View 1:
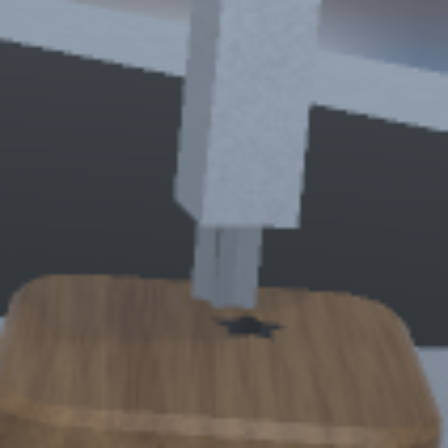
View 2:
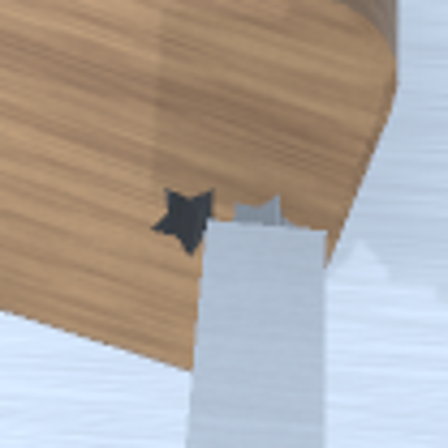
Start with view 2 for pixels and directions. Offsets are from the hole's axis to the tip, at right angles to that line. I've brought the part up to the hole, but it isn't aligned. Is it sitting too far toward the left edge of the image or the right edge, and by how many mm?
The right edge, 5.9 mm
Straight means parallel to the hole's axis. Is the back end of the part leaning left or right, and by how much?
Right, 2°
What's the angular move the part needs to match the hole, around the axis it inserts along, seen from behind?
14 degrees clockwise
